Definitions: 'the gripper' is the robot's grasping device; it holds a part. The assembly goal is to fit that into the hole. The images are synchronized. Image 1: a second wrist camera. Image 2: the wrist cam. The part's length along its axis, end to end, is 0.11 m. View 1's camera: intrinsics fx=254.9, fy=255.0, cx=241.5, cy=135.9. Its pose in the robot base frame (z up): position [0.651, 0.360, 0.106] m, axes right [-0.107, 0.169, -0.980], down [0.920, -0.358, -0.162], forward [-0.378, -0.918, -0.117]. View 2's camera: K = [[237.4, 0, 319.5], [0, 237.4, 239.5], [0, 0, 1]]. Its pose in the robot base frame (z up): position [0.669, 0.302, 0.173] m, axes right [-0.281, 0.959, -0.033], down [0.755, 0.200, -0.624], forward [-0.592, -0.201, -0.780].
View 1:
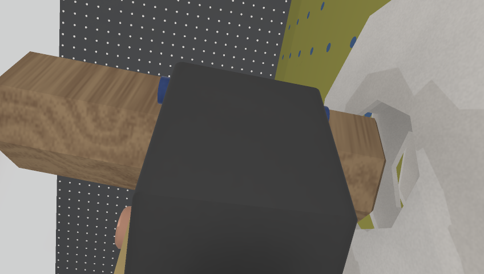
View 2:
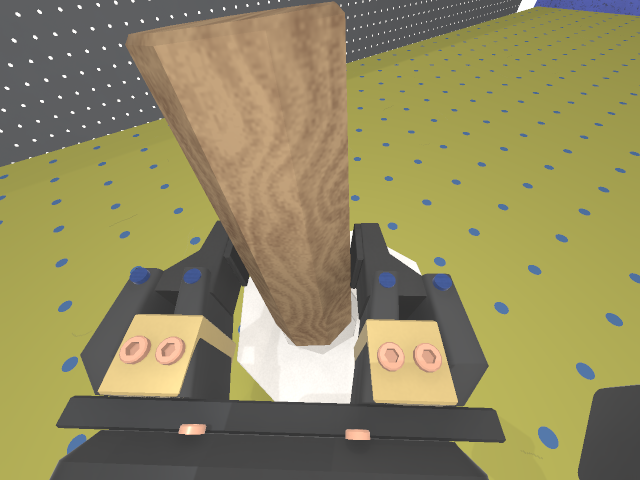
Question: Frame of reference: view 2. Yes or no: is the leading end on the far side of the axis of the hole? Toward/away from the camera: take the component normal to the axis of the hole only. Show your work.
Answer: View 2: leading end at (314, 309), hole at (317, 308)
View 1: leading end at (353, 170), hole at (366, 164)
Let g be the gap along the axis, d the offset away from view 2's camera, and s the offset to the right in view 2
s ≈ -2.0 mm
In view 2 it looks -0.2 mm out along the axis: 0.39 g + 0.92 d + 0.02 s = -0.2
In view 1 it looks 3.7 mm out along the axis: 0.84 g + 0.38 d - 0.4 s = 3.7
Solving: g = 4.4 mm, d = -2.0 mm
Answer: No

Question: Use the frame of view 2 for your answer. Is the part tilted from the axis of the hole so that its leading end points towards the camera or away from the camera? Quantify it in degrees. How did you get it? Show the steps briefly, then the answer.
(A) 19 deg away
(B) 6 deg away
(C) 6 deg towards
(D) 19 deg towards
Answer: If it were straight, the part would be seen about 23° from end-on
It's seen about 29° from end-on
Its tail end leans 29 - 23 = 6° away from the camera, so its leading end points towards the camera
Answer: C

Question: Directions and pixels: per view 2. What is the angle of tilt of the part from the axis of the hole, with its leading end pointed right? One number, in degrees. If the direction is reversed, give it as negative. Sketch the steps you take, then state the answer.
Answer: Leading end at (314, 309)
50 mm back along its center line: (297, 242)
If it were straight, that would be at (306, 252)
The difference has a component of 8.5 px left
At about 2.82 px/mm, that's 8.5 / 2.82 = 3.0 mm
Its tail end leans asin(3.0 / 50) = 3° that way, so its leading end points right
Answer: 3

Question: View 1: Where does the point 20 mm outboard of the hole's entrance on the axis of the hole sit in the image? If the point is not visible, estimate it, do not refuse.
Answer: (312, 155)

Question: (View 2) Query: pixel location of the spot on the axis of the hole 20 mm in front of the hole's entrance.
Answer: (316, 291)

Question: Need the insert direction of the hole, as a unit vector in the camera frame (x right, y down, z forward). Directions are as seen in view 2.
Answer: [0.03, 0.62, 0.78]

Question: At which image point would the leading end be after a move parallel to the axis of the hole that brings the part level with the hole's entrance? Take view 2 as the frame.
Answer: (314, 312)

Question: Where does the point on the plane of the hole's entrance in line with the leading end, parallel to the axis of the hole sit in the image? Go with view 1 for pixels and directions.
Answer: (365, 172)
